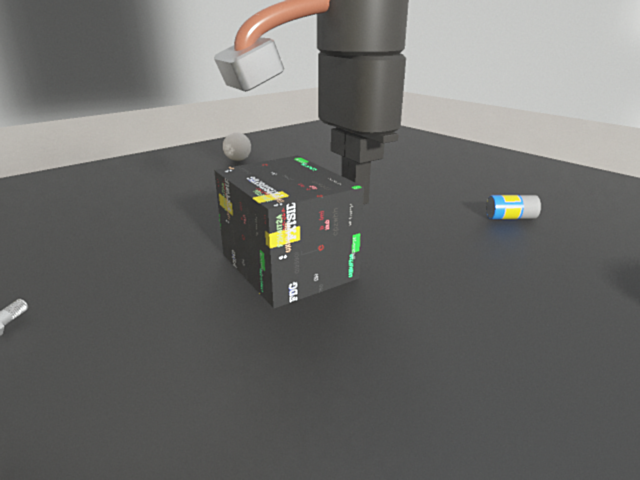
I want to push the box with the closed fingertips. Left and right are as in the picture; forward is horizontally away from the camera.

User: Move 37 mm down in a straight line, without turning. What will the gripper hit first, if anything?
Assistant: Nothing
